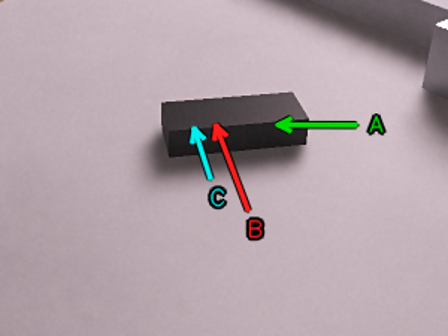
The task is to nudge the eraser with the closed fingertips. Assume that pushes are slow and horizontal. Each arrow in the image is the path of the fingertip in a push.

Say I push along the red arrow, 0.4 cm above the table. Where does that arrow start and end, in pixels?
From (247, 209) to (216, 125)

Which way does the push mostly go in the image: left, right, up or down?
up

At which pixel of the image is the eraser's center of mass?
(233, 123)

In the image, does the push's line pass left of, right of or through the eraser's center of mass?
Left of it

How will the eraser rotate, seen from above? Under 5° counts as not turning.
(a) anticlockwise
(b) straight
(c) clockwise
c
